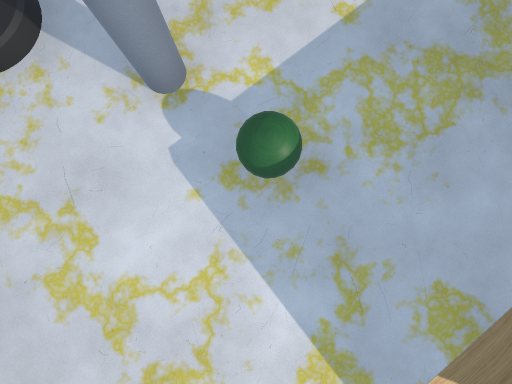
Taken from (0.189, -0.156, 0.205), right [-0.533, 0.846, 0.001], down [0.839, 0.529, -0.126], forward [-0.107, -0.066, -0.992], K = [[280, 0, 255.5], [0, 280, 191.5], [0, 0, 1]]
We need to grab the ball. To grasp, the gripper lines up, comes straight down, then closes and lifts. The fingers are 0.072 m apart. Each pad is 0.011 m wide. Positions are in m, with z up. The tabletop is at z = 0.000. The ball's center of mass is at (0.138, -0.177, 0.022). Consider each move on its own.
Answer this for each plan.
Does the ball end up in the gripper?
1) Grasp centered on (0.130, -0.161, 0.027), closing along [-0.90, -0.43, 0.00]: No.
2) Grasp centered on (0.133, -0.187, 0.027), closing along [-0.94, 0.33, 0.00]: Yes.
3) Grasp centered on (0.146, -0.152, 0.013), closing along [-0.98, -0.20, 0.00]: No.
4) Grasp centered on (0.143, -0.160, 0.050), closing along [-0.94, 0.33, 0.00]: No.
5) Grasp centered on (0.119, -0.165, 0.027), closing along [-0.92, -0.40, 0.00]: No.
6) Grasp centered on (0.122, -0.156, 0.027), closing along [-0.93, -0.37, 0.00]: No.
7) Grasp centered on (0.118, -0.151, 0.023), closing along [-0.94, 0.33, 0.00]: No.
